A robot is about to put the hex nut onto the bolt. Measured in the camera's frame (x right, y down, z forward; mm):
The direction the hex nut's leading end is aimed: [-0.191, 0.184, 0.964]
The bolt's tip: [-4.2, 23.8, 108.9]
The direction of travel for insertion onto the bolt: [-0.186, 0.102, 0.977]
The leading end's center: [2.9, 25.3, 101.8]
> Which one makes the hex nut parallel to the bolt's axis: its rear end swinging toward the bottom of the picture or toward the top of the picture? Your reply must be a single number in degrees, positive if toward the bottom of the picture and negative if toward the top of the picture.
+5

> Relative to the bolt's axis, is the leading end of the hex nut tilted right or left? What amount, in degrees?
0°

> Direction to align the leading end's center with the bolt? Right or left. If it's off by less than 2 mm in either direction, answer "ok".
left

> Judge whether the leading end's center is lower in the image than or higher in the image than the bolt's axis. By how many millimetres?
lower, 2.2 mm
